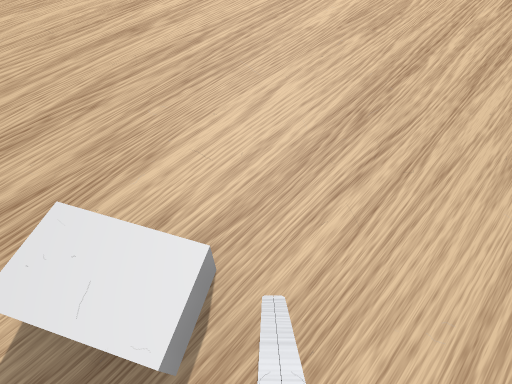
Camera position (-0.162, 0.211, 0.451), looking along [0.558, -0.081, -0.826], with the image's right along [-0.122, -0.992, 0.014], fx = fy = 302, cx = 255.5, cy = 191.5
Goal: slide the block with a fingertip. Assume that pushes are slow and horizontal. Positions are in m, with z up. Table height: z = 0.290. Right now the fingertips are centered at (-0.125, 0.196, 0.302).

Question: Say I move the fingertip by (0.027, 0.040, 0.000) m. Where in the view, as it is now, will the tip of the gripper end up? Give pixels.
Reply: (187, 256)

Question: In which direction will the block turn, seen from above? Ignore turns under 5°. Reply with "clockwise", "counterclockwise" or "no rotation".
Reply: counterclockwise

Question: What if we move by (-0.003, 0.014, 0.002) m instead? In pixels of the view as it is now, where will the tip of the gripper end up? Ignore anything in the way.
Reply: (244, 308)
